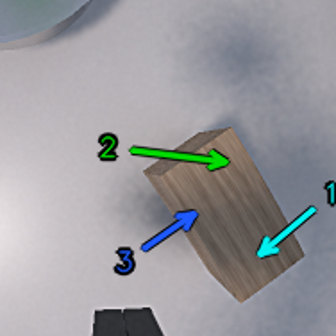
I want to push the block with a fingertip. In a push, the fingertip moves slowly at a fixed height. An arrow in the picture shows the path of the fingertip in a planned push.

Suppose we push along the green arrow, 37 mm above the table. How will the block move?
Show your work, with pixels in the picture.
The push goes from (132, 150) to (225, 161).
In the picture, it goes mostly right.
The center of mass is at (219, 209). Projected to the push's height, it's at (224, 212).
The push's line passes above the center of mass.
Pushing right, above the center of mass, turns it clockwise.
Answer: It slides, and turns clockwise by about 30° (seen from above).
